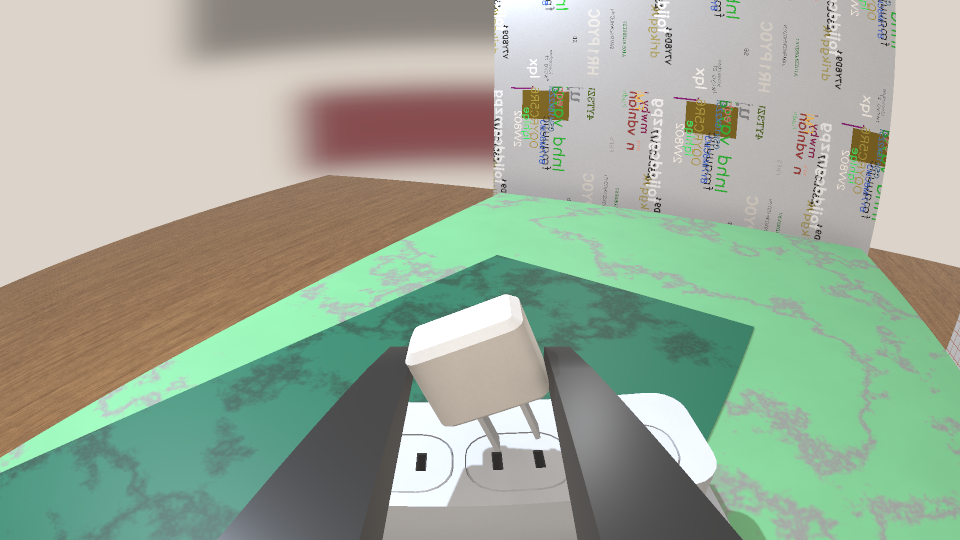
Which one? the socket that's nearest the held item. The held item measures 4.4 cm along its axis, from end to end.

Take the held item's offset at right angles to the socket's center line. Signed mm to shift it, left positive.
-1 mm

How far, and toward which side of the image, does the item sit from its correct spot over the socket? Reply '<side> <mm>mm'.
left 1mm

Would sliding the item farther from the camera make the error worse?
Yes

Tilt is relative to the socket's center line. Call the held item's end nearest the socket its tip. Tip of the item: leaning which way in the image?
Right

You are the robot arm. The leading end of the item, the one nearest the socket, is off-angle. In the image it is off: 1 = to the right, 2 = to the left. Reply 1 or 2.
1

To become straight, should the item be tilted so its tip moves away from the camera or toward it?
It should be tilted so its tip moves toward the camera.
